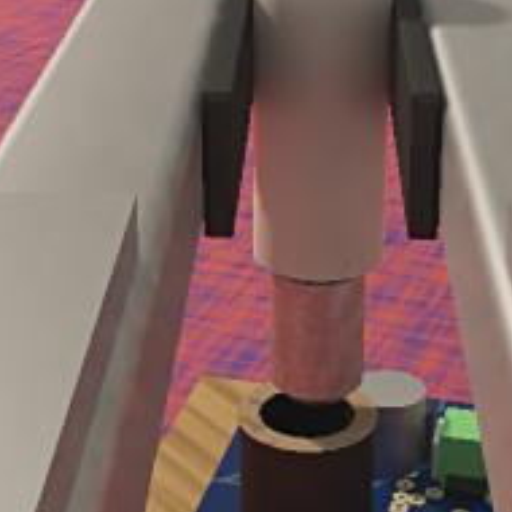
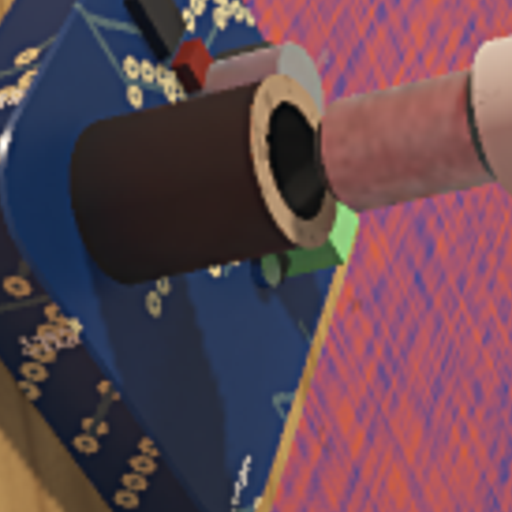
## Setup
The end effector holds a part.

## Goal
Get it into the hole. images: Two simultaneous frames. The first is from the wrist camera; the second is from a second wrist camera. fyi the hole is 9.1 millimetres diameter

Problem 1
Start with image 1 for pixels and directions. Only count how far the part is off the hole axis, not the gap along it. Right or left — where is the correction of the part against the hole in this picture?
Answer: Left

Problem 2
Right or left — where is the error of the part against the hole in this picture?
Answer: Right
